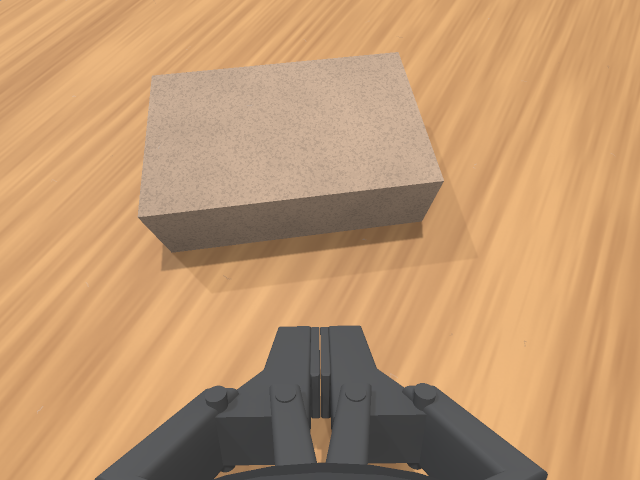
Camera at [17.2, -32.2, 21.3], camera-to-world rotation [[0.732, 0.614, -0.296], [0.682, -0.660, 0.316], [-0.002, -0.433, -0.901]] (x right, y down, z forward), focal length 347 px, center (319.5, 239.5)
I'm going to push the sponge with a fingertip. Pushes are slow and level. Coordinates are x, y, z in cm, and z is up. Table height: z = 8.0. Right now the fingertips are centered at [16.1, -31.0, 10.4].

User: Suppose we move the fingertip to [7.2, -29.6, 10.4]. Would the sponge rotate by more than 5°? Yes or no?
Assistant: Yes

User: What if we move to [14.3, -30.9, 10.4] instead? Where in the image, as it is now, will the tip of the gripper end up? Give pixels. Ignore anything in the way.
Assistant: [280, 304]

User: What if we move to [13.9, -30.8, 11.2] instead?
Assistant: [272, 288]

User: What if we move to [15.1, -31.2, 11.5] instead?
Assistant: [290, 322]

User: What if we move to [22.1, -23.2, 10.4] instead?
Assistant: [621, 296]

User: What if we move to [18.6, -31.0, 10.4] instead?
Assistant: [386, 410]

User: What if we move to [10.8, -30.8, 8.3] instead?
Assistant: [227, 258]
